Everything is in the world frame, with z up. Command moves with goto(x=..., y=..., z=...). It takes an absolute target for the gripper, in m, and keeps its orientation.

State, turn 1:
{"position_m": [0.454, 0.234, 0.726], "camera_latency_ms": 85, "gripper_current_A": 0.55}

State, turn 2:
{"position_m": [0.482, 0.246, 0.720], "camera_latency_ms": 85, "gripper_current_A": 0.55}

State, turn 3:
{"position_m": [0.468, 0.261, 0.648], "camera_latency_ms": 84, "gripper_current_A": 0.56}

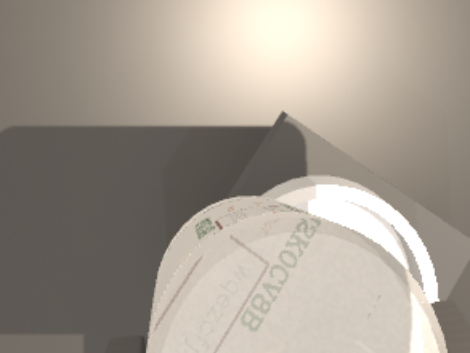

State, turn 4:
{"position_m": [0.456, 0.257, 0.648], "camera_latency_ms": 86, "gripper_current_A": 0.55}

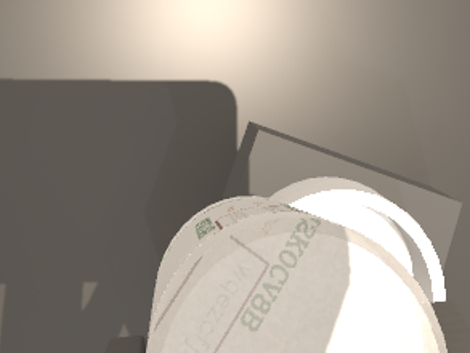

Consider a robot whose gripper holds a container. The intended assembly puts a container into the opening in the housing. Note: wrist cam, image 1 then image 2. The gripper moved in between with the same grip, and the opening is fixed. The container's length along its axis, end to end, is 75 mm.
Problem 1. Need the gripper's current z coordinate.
0.648
